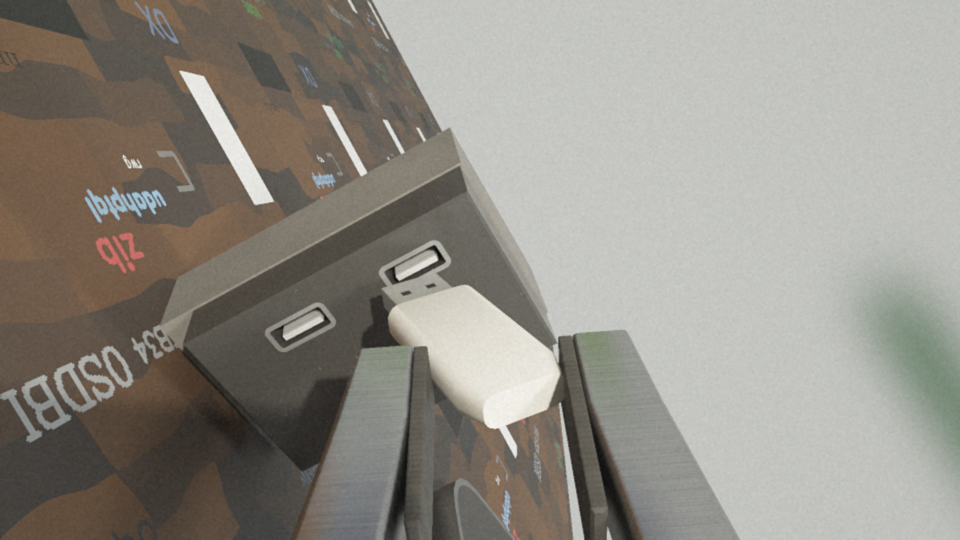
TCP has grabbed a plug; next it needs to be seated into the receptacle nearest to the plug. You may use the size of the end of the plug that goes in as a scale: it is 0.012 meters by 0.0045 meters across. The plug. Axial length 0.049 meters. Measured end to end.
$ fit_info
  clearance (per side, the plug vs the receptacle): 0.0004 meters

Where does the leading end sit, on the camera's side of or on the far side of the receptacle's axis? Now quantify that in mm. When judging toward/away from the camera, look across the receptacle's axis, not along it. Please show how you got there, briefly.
Leading end at [409, 289], receptacle at [415, 266]
Gap along the axis ≈ 8.1 mm
Pushed straight in, it lands at [407, 270]
Its miss has a component of 2.3 px away from the camera
Scale that way ≈ 4.06 px/mm
Offset = 2.3 / 4.06 = 0.6 mm
So: Far side, 0.6 mm

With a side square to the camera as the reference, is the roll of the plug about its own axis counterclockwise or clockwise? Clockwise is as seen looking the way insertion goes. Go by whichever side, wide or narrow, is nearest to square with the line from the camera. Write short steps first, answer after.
Across its leading end, its midline runs from [382, 298] to [436, 281]
Square to the camera, that would run from [389, 311] to [430, 268]
So it's rolled about 33° clockwise
So: Clockwise

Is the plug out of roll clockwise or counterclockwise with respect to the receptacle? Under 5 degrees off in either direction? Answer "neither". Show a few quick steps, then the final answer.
Across its leading end, its midline runs from [382, 298] to [436, 281]
Matched to the receptacle, that would run from [386, 307] to [432, 272]
So it's rolled about 23° clockwise
So: Clockwise

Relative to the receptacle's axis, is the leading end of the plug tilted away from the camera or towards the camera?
Away

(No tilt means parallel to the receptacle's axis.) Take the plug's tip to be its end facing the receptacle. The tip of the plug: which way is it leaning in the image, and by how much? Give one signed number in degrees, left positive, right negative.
18°

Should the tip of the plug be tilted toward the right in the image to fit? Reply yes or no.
yes
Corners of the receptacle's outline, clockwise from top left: [383, 271], [435, 243], [446, 262], [395, 289]
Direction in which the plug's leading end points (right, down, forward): [-0.43, -0.32, 0.84]
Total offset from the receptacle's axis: 1.8 mm
